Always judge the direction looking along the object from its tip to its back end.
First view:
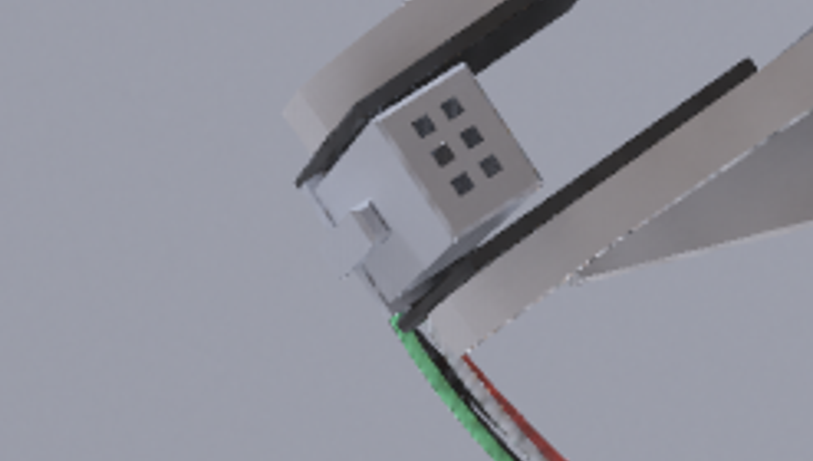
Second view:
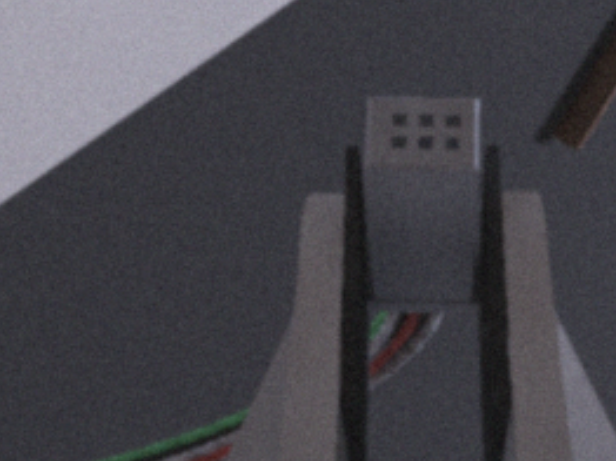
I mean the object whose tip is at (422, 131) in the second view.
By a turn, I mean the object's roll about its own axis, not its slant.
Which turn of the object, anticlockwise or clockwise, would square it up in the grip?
Anticlockwise
